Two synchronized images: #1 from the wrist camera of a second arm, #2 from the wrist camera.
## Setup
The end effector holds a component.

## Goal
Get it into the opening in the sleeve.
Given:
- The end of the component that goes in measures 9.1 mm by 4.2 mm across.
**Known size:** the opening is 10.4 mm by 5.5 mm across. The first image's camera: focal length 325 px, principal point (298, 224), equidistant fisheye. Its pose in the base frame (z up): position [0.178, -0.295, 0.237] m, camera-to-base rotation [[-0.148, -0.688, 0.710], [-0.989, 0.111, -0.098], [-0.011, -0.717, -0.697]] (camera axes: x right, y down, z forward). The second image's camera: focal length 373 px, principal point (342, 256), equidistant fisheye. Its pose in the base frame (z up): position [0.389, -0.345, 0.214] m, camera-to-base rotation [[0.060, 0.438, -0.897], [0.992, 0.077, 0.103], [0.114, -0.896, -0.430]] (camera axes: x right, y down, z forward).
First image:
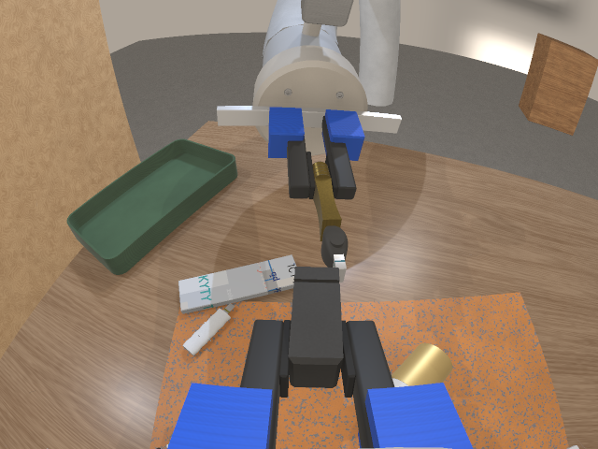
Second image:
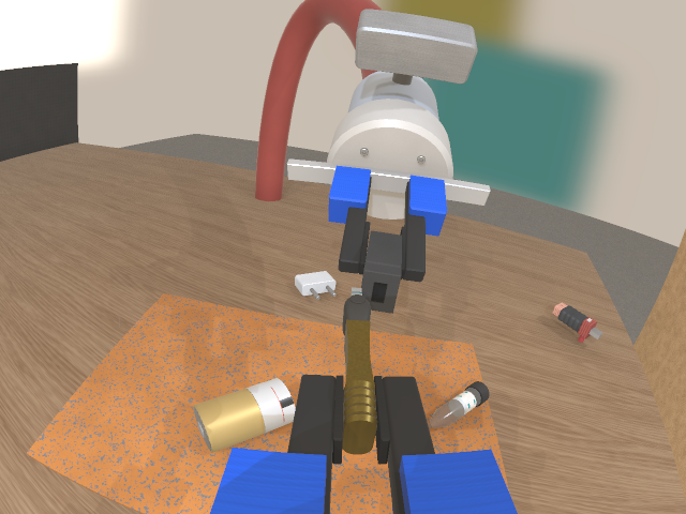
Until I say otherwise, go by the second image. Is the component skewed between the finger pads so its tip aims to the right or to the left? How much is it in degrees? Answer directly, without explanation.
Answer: 0°
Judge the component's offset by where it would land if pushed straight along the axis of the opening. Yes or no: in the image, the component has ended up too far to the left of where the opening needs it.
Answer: Yes
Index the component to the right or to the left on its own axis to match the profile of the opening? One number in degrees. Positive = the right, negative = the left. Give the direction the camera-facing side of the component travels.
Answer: 2
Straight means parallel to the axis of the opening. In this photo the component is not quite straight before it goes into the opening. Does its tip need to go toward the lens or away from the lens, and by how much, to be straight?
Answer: Toward the lens, 5°
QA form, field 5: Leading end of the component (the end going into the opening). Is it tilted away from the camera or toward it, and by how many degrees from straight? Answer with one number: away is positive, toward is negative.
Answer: 5°
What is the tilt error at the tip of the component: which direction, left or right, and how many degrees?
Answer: Left, 7°
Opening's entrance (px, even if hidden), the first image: (316, 284)
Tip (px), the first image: (339, 276)
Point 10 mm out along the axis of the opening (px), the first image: (316, 266)
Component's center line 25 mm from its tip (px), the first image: (331, 233)
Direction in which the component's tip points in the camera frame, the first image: [0.07, 0.68, -0.73]
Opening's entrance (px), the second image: (378, 293)
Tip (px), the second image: (355, 296)
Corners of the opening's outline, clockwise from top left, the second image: (374, 282), (386, 284), (383, 303), (371, 301)
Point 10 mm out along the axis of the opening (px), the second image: (377, 306)
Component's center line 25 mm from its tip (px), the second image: (356, 332)
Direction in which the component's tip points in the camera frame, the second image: [0.02, -0.45, 0.89]
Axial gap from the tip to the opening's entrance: 5 mm
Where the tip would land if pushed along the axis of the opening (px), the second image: (357, 289)
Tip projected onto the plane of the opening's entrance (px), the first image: (340, 285)
